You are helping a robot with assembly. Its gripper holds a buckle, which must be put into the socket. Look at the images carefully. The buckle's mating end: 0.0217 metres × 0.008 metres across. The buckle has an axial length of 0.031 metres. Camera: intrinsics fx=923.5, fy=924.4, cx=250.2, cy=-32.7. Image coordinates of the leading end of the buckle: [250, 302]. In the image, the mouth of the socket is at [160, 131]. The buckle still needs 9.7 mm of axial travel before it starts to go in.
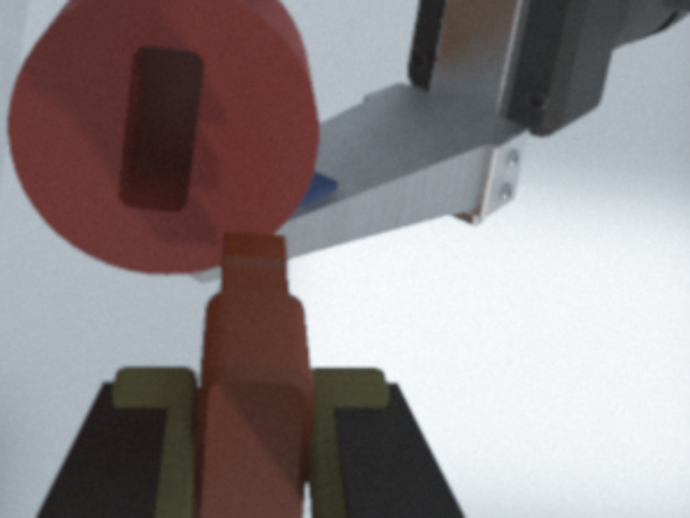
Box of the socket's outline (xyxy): [116, 43, 206, 214]
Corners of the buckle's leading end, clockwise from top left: [223, 231], [286, 235], [276, 371], [215, 368]
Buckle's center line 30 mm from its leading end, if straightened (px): [249, 481]
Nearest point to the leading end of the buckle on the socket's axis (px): [152, 162]
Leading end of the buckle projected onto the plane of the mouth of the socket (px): [250, 262]
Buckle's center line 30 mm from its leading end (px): [249, 481]
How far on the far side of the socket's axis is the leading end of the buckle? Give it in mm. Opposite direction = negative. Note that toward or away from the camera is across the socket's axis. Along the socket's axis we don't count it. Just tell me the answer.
18.1
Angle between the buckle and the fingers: 0°
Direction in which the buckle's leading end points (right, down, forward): [0.00, -0.22, 0.97]
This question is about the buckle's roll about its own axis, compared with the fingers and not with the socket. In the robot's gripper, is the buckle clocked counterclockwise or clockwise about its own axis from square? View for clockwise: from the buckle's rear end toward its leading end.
Clockwise
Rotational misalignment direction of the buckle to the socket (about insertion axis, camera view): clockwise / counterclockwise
counterclockwise
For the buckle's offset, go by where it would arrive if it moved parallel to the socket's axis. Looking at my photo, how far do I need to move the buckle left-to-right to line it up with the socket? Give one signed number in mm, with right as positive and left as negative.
-14.0 mm
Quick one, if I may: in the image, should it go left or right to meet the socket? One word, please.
left
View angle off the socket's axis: 23°
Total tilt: 0°
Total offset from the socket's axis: 22.9 mm
